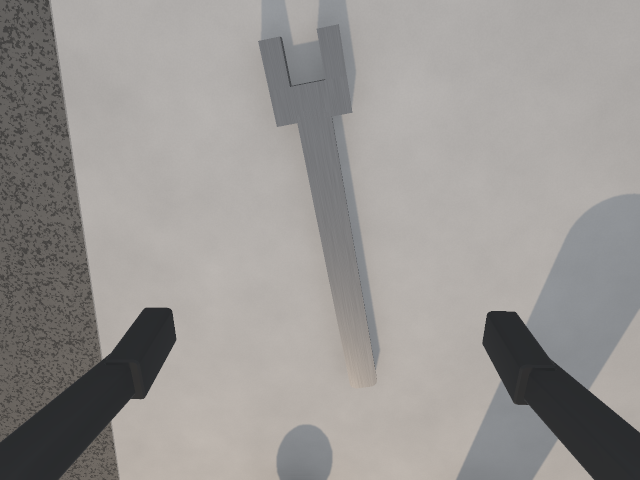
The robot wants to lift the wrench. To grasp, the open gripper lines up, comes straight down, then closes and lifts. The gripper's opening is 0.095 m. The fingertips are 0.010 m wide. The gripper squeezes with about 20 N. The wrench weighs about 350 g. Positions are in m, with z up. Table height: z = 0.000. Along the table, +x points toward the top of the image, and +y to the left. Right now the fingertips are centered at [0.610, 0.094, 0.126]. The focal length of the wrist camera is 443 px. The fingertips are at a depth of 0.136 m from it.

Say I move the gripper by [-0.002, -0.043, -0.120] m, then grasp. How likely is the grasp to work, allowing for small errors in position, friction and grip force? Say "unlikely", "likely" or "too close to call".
unlikely

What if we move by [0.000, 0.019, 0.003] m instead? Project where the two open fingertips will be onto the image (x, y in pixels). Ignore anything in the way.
[109, 329] and [423, 333]

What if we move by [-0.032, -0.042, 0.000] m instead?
[311, 406] and [598, 410]
